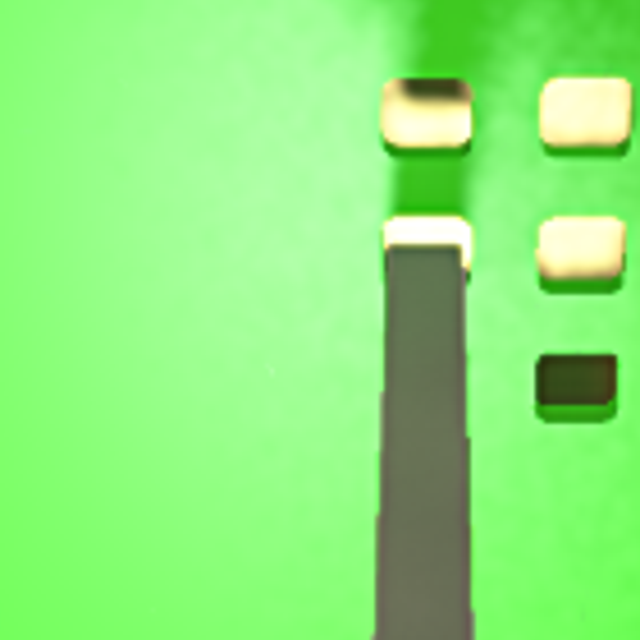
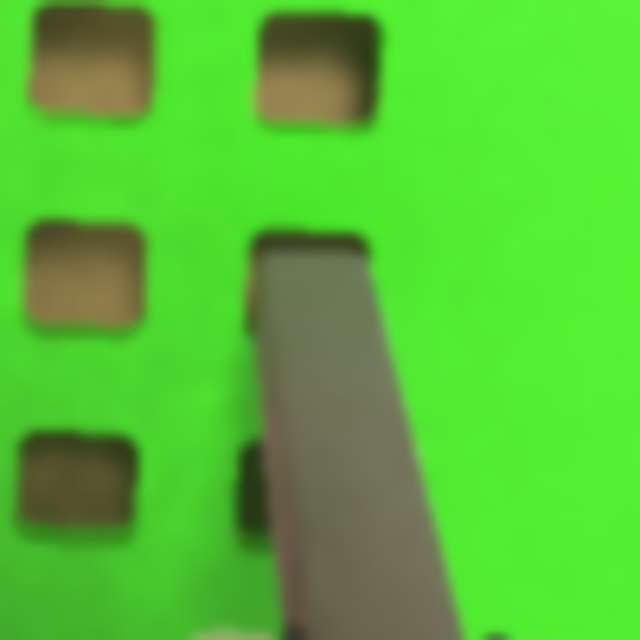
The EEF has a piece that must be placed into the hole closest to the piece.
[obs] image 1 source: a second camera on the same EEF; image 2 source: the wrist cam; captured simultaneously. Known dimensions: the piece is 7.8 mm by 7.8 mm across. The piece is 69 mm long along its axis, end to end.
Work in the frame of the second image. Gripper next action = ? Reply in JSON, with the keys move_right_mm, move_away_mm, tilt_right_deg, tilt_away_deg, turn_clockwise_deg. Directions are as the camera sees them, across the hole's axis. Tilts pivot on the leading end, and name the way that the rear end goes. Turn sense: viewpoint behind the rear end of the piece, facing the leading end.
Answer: {"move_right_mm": -0.1, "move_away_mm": 0.0, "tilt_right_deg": 0, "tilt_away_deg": 0, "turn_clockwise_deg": 0}
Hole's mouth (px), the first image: (426, 257)
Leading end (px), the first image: (425, 275)
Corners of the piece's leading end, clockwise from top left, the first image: (385, 241), (464, 241), (463, 309), (386, 309)
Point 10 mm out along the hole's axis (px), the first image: (426, 314)
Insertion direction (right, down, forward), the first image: [-0.02, -0.38, 0.92]
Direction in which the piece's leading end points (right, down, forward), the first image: [-0.02, -0.39, 0.92]
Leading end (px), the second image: (312, 306)
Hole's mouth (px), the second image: (307, 289)
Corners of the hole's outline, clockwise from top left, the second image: (247, 226), (374, 231), (367, 351), (241, 346)
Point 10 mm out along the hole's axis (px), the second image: (317, 344)
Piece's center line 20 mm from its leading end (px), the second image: (333, 430)
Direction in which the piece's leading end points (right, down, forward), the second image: [0.02, -0.17, 0.98]
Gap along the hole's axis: 0.3 cm
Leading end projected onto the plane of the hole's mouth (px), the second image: (309, 289)
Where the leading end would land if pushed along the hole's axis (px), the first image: (425, 257)
